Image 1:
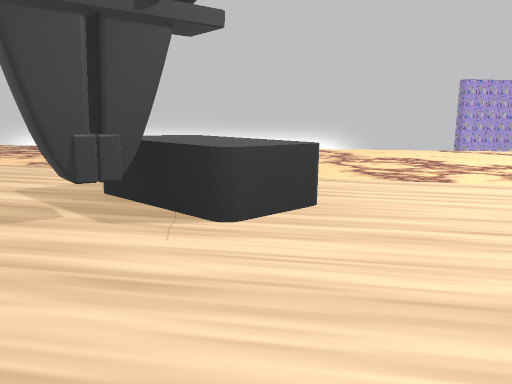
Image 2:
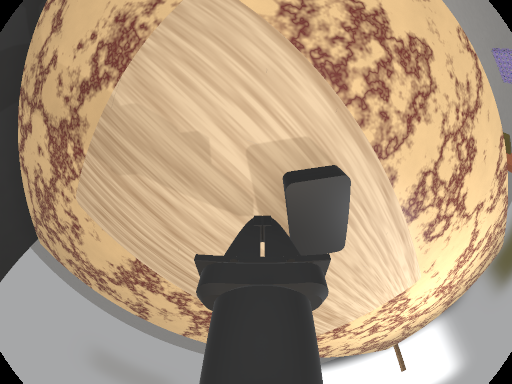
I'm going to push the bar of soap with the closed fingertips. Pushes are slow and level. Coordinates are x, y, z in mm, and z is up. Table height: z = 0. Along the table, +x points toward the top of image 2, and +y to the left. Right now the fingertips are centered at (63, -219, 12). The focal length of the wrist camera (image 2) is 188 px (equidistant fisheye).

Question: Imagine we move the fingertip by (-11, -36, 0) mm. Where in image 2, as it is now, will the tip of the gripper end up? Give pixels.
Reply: (301, 233)

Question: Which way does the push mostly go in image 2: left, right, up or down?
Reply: right

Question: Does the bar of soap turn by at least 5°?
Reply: Yes.
